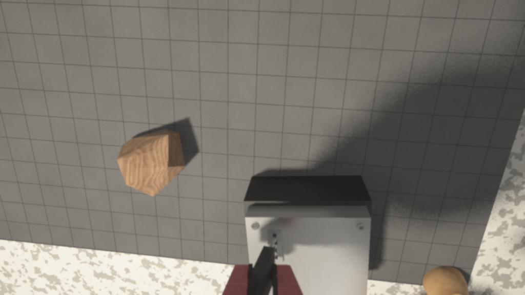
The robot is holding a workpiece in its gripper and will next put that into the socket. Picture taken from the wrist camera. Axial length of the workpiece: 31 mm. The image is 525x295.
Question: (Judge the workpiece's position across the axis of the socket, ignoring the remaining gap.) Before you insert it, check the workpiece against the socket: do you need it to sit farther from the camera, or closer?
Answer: Farther
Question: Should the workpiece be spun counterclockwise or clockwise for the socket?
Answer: Counterclockwise
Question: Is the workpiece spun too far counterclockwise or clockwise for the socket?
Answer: Clockwise
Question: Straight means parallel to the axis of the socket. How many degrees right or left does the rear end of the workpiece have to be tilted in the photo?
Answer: 11° right.
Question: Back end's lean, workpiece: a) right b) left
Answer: b
